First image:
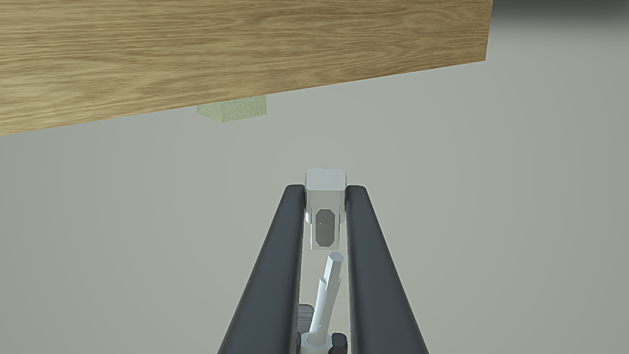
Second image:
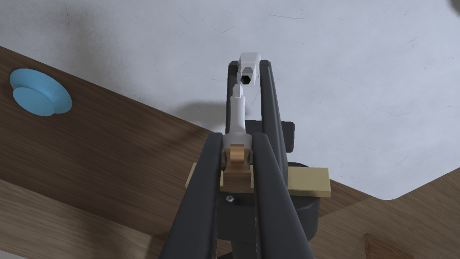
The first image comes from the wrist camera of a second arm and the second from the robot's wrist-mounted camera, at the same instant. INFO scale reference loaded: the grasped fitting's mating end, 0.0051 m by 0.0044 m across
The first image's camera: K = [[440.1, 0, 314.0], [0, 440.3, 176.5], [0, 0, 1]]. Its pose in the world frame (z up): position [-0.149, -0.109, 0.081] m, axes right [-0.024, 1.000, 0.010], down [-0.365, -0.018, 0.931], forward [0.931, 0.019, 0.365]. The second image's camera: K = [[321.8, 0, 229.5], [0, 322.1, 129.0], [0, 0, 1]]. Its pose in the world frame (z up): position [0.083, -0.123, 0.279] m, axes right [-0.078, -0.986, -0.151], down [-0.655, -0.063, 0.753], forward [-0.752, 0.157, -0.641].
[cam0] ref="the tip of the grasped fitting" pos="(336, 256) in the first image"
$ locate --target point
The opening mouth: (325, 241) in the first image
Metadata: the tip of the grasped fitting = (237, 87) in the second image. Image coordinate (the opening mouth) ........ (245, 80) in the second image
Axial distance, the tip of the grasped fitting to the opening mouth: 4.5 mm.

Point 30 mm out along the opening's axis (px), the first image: (324, 303)
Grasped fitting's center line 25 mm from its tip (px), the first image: (324, 307)
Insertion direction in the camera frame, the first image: [0.00, -0.82, -0.57]
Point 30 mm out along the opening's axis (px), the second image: (237, 110)
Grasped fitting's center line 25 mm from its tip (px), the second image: (237, 113)
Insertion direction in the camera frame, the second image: [0.16, -0.58, 0.80]
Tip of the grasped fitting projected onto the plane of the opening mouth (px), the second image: (239, 83)
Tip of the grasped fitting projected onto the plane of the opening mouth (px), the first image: (336, 245)
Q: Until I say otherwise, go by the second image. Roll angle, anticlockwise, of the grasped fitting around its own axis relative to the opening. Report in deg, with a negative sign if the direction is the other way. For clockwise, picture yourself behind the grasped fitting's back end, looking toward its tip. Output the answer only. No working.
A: -5
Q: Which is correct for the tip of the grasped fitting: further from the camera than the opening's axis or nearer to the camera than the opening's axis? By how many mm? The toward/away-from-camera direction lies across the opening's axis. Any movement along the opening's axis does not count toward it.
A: 3.2 mm further
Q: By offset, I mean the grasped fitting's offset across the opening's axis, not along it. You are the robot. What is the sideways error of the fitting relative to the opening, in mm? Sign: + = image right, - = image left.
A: -2.8 mm
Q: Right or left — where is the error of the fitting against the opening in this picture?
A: Left
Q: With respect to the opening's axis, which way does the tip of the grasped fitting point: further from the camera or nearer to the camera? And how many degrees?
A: 2° further
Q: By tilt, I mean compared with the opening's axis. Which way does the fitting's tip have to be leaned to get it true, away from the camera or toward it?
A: Toward
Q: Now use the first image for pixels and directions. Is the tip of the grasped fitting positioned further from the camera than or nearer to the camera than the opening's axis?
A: Nearer
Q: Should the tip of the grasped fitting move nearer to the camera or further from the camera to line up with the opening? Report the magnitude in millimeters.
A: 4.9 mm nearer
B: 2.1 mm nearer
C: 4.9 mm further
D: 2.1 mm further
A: D
